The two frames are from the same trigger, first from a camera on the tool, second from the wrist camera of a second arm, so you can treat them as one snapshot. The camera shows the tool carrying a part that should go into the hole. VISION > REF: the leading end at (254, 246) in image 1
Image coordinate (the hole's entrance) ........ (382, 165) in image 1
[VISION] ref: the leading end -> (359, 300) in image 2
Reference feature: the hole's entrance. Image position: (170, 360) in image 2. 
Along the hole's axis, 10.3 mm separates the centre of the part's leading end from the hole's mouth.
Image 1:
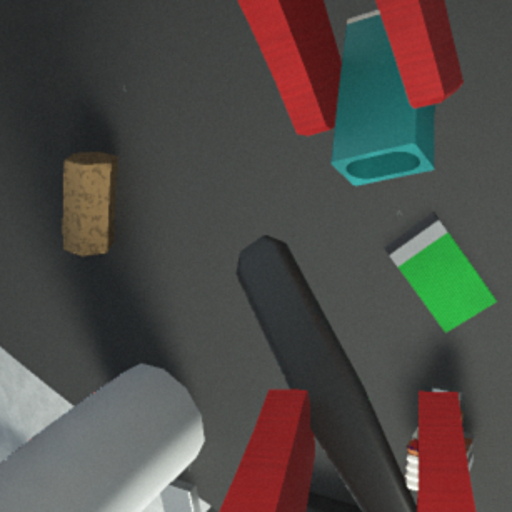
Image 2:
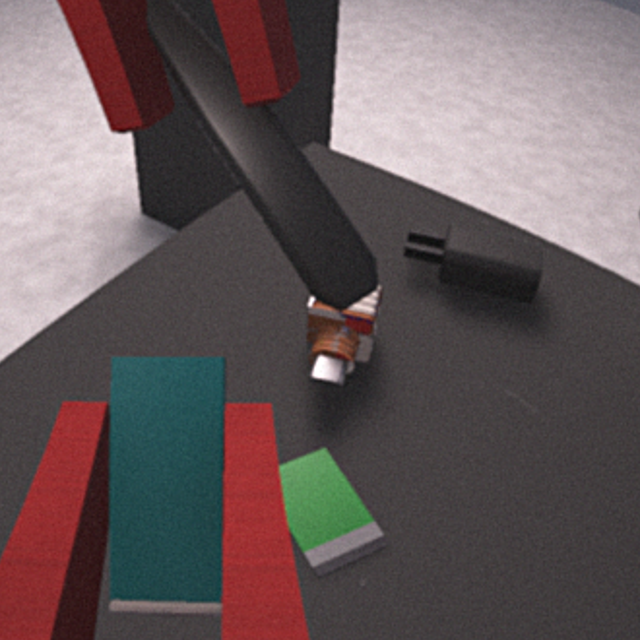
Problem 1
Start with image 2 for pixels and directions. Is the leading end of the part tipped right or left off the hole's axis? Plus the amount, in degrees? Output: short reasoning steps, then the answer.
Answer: Leading end at (359, 300)
50 mm back along its center line: (200, 69)
If it were straight, that would be at (347, 32)
The difference has a component of 148.0 px left
At about 5.63 px/mm, that's 148.0 / 5.63 = 26.3 mm
Its back end leans asin(26.3 / 50) = 32° that way, so its leading end points right
=> Right, 32°

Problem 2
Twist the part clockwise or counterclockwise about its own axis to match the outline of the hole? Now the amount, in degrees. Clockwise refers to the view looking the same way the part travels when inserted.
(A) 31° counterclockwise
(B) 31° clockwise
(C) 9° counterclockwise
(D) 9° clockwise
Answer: C

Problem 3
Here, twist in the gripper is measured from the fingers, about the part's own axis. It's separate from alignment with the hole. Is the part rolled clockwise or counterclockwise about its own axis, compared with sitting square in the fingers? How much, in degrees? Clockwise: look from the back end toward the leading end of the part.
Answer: Counterclockwise, 17°

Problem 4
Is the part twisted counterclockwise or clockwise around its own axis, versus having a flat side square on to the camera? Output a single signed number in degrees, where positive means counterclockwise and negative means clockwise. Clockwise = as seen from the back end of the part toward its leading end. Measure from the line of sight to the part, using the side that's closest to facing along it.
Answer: 6

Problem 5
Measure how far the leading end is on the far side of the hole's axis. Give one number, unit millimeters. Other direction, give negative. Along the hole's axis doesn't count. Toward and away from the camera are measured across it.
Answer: 3.9

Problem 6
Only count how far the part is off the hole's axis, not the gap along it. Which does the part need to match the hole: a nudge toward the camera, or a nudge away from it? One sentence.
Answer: It needs a nudge toward the camera.
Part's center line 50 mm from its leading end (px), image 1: (364, 460)
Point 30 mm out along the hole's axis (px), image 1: (374, 320)
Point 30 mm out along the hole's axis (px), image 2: (175, 176)
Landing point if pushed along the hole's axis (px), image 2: (360, 364)
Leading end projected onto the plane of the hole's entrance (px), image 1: (260, 201)
